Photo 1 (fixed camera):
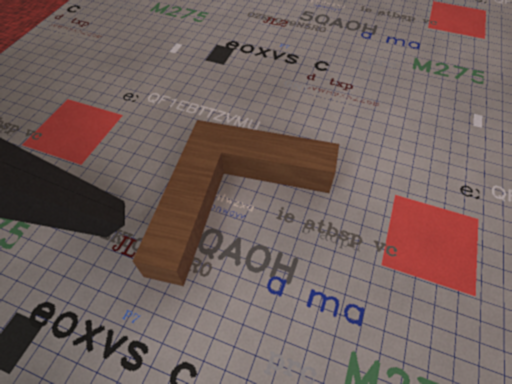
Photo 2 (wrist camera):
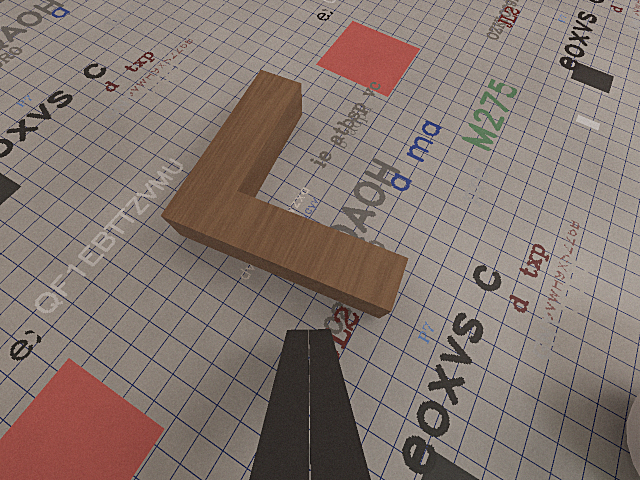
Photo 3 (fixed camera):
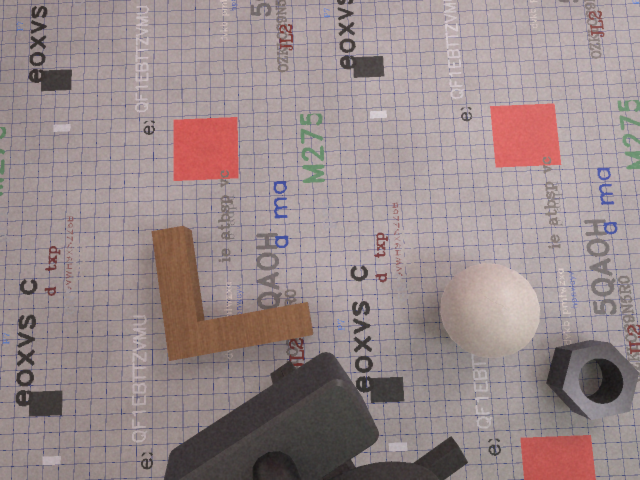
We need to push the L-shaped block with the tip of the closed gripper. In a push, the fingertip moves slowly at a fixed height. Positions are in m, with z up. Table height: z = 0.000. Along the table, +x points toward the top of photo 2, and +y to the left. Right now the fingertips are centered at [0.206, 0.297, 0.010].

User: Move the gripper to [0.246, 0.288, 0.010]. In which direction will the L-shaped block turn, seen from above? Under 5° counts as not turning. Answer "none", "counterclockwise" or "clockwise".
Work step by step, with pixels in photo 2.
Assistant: The push goes from [308, 343] to [335, 230].
In photo 2, it goes mostly up.
The center of mass is at [271, 198].
The push's line passes right of the center of mass.
Pushing up, right of the center of mass, turns it counterclockwise.
Answer: counterclockwise
